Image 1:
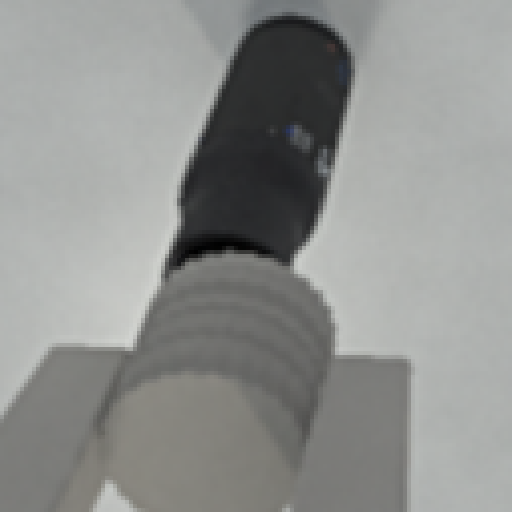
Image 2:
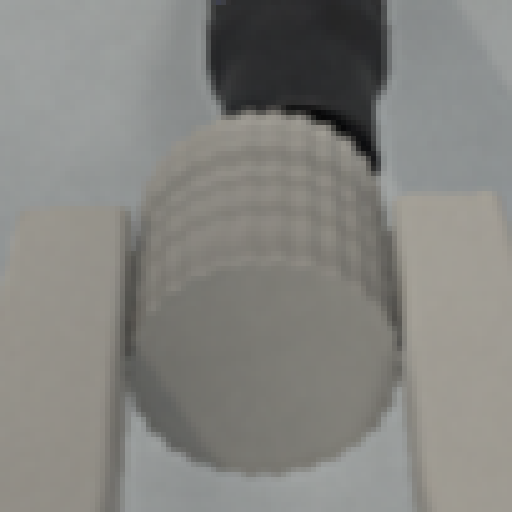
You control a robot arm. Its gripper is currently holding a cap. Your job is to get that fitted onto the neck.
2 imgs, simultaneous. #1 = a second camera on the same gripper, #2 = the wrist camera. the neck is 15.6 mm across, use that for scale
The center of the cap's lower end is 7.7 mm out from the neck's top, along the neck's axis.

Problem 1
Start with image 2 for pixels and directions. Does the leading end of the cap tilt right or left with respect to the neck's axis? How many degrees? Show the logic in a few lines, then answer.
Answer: Leading end at (262, 214)
20 mm back along its center line: (264, 368)
If it were straight, that would be at (261, 374)
The difference has a component of 3.6 px right
At about 12.19 px/mm, that's 3.6 / 12.19 = 0.3 mm
Its back end leans asin(0.3 / 20) = 1° that way, so its leading end points left
Answer: 1° left
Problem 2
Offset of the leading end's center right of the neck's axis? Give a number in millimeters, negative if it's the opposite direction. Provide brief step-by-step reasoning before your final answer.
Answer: Leading end at (262, 214), neck at (300, 168)
Gap along the axis ≈ 7.7 mm
Pushed straight on, it lands at (262, 162)
Its miss has a component of 38.1 px left
Scale that way ≈ 10.38 px/mm
Offset = 38.1 / 10.38 = 3.7 mm
Answer: -3.7
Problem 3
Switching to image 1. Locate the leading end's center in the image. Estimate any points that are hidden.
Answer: (242, 329)
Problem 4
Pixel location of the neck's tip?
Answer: (224, 283)
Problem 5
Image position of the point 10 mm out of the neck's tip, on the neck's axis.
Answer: (207, 335)
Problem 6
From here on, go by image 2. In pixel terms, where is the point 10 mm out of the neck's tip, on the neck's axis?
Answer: (302, 238)
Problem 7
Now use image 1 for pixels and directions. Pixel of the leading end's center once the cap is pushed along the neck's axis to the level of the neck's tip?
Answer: (253, 290)
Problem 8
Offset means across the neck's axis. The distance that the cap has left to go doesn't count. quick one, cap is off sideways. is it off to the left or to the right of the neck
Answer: to the right
